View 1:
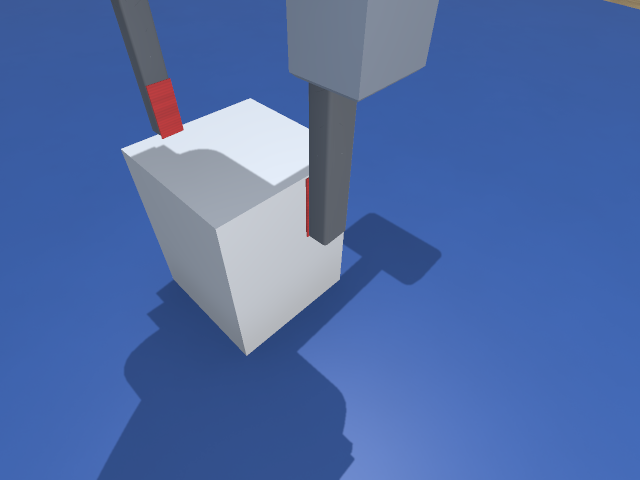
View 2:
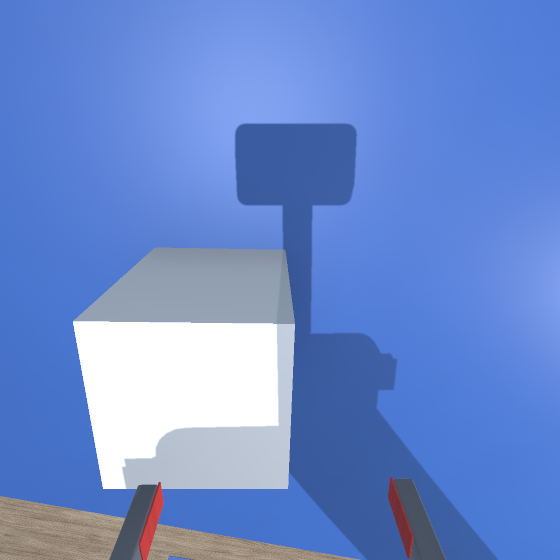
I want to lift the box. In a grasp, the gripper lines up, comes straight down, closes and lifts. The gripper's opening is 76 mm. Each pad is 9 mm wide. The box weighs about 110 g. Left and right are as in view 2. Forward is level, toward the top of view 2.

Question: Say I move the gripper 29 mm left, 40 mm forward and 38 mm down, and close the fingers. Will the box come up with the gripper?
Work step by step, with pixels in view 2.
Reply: Open fingertips: (104, 331) and (298, 328)
Their height above the table: 63 mm
Way in: clear.
The fingers overlap it by 26 mm from their tips.
Width at the pads: 69 mm
Once gripped, the pads press on it head-on.
Weight: about 110 g
Center of mass: (210, 348), 19 mm horizontally from the middle of where it's gripped
The pads can hold that.
Answer: Yes.
